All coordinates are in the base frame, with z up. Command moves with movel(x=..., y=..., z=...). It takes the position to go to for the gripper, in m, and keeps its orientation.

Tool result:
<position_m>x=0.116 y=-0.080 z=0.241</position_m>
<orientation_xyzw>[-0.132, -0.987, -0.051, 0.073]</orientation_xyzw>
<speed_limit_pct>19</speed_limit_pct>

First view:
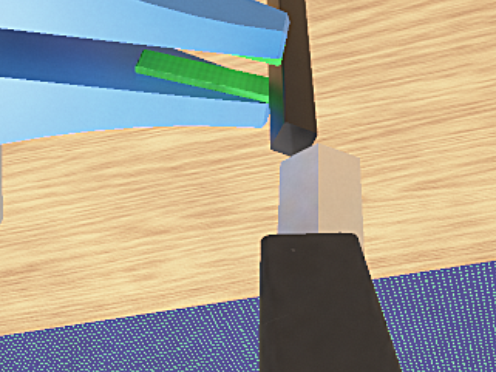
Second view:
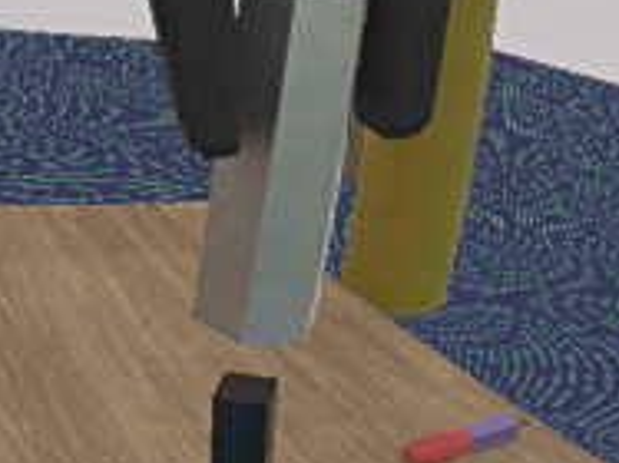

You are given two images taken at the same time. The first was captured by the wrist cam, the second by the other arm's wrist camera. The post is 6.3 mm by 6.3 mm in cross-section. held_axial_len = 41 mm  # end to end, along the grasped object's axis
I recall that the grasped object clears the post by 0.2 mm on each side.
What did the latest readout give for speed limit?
19%

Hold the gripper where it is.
movel(x=0.116, y=-0.080, z=0.241)
